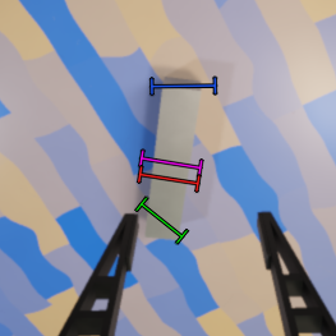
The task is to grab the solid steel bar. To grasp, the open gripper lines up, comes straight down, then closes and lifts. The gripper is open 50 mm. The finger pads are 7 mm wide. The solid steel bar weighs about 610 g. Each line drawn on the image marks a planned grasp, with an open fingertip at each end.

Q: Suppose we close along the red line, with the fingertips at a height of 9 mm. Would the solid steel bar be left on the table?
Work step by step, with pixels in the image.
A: Open fingertips: (140, 174) and (197, 183)
Way in: clear.
The fingers overlap it by 9 mm from their tips.
Width at the pads: 29 mm
Once gripped, the pads press on it head-on.
Weight: about 610 g
Center of mass: (171, 162), 17 mm horizontally from the middle of where it's gripped
The pads can hold that.
Answer: No.
